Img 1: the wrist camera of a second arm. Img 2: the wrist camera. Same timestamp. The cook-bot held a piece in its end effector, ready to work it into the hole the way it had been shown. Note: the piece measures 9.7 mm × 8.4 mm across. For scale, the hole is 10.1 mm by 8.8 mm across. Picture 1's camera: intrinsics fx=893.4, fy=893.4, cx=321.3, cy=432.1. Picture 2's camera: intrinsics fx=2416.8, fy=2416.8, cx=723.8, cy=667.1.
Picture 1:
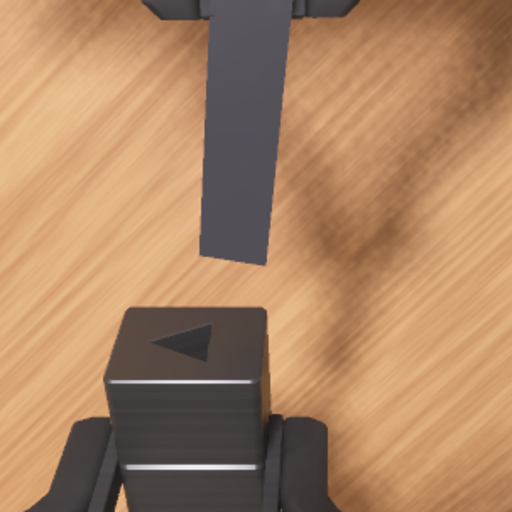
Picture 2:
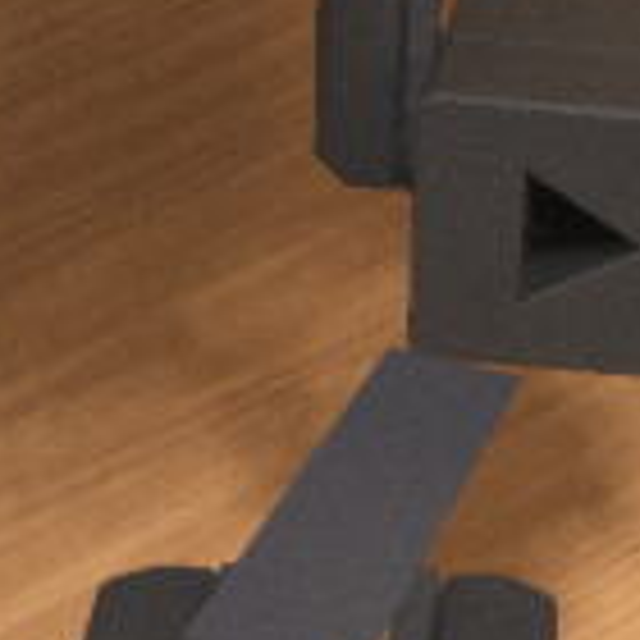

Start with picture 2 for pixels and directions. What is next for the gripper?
Tilt the piece's rear end 8° right, pivoting on its leading end. Roll it 25° clockwise, as seen from its rear end. Shift the piece 5.7 mm right and 9.3 mm to the near side. Then guide it straight in.
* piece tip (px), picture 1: [235, 251]
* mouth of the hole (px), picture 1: [189, 340]
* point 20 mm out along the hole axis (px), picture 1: [174, 212]
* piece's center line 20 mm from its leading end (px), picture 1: [245, 117]
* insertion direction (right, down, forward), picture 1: [0.00, 0.78, 0.63]
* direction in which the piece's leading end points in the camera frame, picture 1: [-0.13, 0.75, 0.65]
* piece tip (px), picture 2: [451, 398]
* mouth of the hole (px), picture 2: [561, 243]
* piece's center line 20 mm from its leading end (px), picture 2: [384, 508]
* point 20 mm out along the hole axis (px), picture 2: [546, 347]
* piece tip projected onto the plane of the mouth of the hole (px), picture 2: [462, 345]
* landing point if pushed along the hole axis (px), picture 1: [239, 309]

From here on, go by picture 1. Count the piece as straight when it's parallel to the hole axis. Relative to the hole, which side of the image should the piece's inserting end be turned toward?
Right

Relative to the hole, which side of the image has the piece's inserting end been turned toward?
Left
